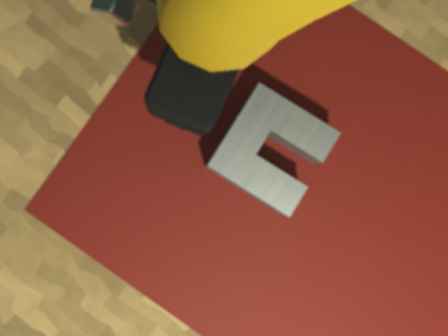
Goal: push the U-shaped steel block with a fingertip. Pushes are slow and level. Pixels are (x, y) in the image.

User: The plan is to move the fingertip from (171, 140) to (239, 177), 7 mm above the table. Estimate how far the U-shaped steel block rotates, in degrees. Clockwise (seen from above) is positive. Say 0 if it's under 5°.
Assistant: -25
